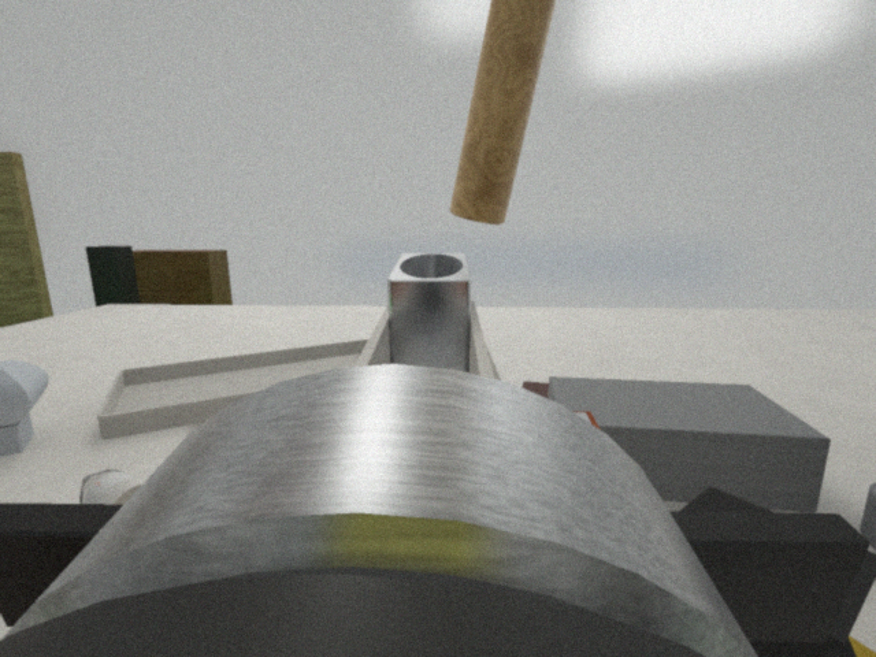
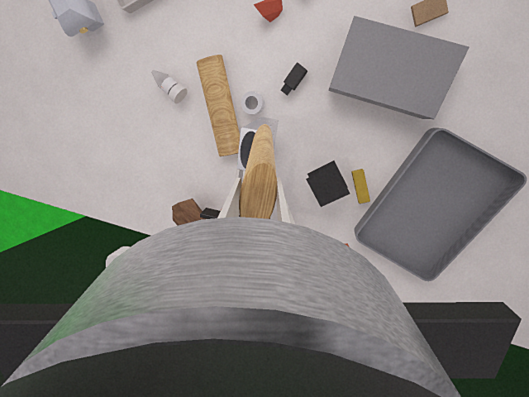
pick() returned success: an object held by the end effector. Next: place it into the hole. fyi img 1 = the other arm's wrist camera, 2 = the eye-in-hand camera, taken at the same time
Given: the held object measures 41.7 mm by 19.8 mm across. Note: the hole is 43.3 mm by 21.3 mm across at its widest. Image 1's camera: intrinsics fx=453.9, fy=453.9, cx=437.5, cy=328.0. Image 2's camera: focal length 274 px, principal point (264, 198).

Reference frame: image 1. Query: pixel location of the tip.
(476, 218)

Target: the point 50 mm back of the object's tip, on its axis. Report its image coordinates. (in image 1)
(509, 62)

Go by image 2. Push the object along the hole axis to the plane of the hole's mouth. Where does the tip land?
(264, 142)

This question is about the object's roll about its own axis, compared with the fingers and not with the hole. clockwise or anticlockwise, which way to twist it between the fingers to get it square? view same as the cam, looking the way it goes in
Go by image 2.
anticlockwise

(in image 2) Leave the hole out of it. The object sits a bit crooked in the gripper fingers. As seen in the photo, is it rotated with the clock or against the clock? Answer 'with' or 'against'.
with

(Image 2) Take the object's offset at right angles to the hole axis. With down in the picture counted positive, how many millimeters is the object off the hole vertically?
-10.2 mm

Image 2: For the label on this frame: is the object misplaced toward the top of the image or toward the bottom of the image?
Top

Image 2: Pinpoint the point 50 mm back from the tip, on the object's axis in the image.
(261, 156)

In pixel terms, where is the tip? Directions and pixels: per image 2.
(262, 144)

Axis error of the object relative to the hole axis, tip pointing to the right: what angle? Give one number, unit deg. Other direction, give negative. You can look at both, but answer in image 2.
-11

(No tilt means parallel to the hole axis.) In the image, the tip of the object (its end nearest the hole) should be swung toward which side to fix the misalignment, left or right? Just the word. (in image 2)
right

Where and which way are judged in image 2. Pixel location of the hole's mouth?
(249, 150)

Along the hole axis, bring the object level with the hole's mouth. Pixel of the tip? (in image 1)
(475, 258)

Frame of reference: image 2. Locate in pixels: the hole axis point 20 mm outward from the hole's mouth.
(244, 155)

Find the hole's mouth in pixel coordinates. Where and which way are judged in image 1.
(431, 264)

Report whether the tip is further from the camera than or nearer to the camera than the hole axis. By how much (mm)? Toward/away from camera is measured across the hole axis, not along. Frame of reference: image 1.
Further, 12.7 mm

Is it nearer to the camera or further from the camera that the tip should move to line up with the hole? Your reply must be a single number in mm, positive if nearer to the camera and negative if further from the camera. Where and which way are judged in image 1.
12.7
